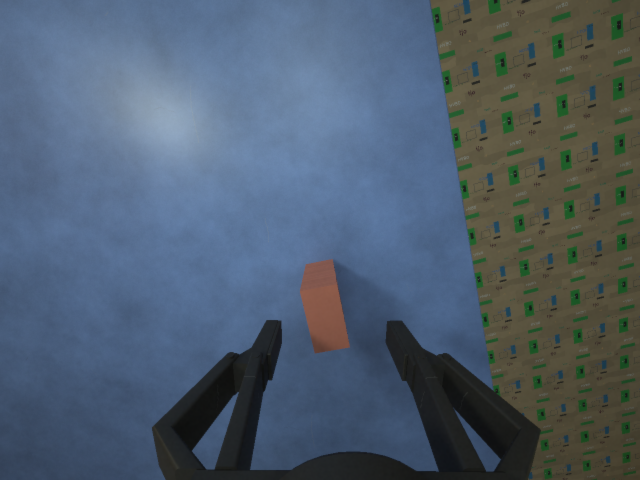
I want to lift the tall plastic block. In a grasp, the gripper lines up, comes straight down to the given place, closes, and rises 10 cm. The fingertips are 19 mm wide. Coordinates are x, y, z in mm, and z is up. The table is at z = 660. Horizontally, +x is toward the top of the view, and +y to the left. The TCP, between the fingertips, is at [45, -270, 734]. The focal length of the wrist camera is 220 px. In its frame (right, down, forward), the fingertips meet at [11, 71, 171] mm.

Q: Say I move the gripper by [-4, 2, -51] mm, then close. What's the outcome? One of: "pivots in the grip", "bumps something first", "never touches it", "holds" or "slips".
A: holds

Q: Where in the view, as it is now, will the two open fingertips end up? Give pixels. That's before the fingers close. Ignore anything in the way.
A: [288, 304] and [368, 304]

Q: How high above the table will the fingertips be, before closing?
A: 22 mm
